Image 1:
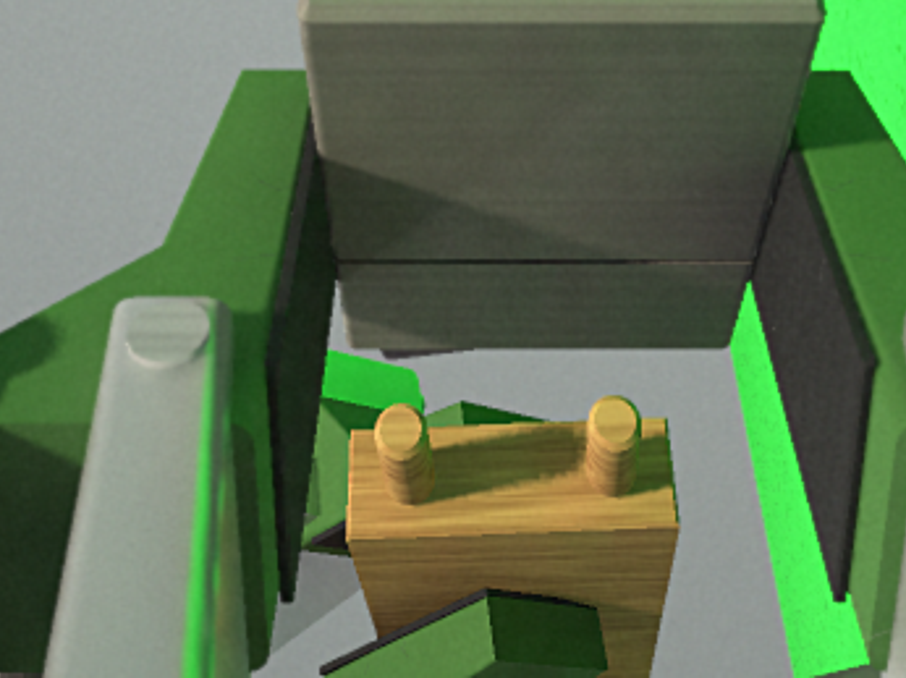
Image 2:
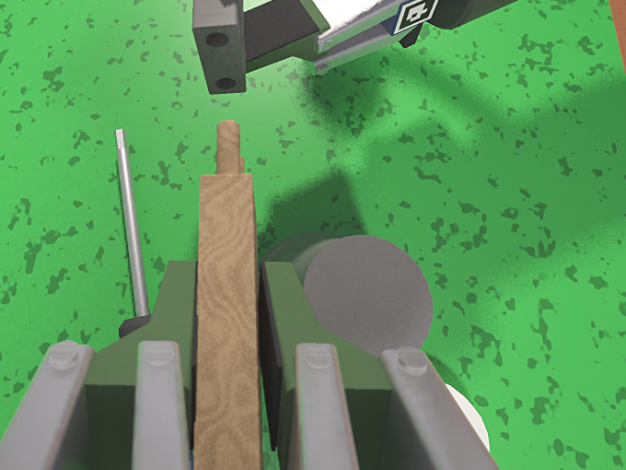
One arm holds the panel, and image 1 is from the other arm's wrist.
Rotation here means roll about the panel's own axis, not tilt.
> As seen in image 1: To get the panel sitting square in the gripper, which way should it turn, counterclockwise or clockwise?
Counterclockwise
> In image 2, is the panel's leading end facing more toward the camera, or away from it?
Away
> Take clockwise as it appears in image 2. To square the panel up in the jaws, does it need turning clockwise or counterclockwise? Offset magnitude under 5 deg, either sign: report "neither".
Clockwise
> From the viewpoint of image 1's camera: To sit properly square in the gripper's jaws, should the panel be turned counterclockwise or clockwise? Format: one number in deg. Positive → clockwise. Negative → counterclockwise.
-7
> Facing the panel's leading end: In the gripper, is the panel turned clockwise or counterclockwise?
Clockwise
